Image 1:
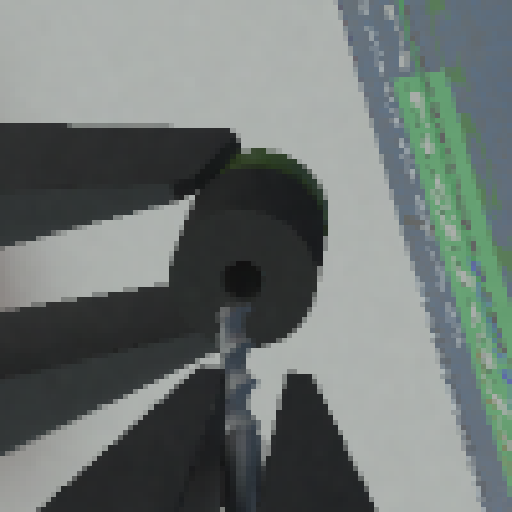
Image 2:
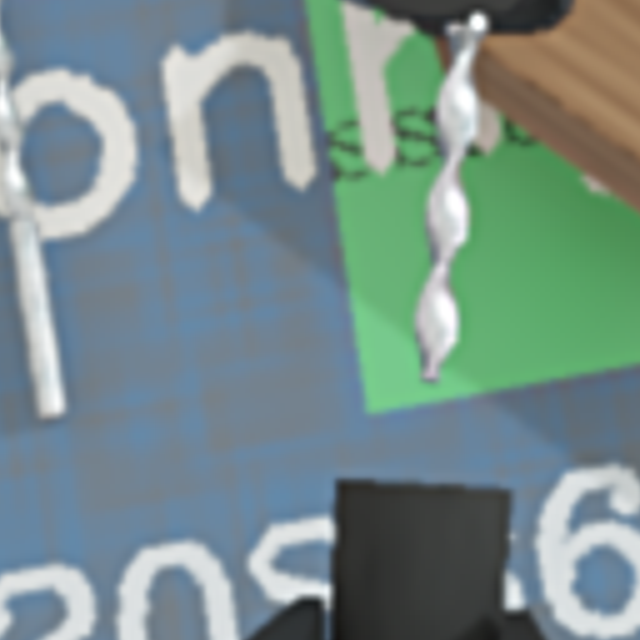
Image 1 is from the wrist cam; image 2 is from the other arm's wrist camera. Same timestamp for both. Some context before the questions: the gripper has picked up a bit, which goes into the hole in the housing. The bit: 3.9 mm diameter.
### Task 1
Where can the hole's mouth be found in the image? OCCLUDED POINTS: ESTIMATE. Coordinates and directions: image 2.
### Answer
[424, 483]
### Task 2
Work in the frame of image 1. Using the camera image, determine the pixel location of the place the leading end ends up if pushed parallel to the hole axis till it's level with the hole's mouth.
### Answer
[243, 280]
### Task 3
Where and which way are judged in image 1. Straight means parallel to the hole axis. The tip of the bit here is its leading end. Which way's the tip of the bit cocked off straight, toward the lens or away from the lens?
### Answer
Away
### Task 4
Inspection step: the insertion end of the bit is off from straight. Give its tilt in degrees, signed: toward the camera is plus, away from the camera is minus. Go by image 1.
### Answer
-2°
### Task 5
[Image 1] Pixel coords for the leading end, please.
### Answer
[234, 312]
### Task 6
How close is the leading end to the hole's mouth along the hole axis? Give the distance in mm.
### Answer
9.4 mm
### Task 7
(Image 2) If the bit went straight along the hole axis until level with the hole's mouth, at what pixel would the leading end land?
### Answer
[424, 483]
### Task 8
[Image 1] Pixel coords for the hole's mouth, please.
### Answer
[243, 280]
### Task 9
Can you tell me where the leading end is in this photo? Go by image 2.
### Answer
[429, 380]
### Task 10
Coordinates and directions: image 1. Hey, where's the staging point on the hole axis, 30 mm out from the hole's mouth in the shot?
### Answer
[212, 392]
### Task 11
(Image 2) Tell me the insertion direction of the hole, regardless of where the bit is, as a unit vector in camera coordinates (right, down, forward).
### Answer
[-0.06, 1.00, 0.05]
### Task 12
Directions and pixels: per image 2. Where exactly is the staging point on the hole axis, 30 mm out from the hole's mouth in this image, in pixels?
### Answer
[442, 151]
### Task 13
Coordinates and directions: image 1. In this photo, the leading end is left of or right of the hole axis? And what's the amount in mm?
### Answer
0.0 mm
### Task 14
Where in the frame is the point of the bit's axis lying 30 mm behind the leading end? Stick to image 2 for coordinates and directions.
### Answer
[462, 58]
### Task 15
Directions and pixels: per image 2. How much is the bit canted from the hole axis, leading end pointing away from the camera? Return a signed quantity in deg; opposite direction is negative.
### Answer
-6
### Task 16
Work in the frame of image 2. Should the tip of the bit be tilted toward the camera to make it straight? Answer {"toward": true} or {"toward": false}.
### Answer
{"toward": false}
